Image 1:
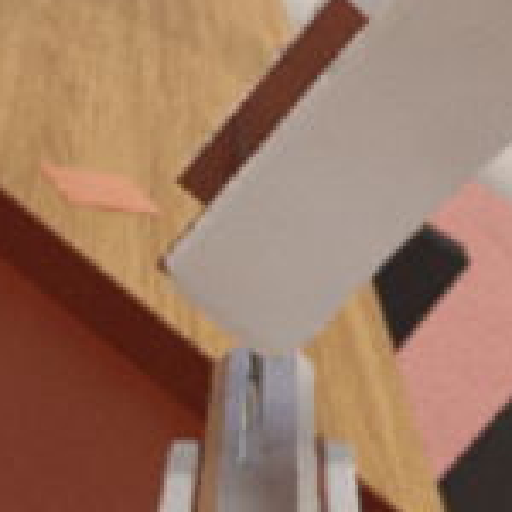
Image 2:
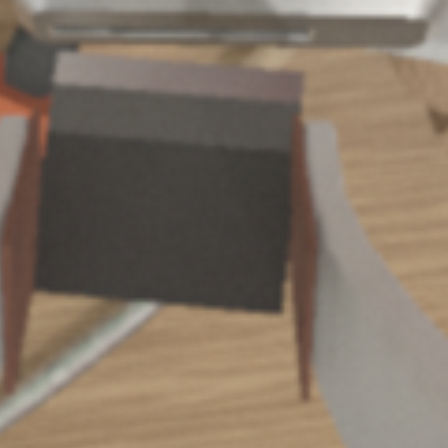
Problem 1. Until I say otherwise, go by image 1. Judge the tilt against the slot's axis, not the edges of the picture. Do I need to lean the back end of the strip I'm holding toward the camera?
Yes.
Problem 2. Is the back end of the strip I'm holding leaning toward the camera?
No.
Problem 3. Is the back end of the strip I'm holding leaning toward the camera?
No.
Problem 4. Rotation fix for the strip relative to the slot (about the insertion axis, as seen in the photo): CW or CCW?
CW
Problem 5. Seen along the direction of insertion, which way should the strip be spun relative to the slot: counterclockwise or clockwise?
It should be spun clockwise.
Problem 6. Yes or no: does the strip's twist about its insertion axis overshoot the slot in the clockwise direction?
No
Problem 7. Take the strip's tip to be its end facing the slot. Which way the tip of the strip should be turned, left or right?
It should be turned to the left.
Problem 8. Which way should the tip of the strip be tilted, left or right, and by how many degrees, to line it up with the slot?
Left, 2 degrees
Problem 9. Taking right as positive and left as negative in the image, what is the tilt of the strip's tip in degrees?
2°
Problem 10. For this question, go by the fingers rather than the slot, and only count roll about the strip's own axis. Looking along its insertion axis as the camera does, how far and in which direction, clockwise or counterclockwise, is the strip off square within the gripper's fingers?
It's 3° counterclockwise off square in the fingers.
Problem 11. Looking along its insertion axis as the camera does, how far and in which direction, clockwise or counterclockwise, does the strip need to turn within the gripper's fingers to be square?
It needs to turn 3° clockwise in the fingers.
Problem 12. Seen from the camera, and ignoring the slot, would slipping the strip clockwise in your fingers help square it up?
Yes
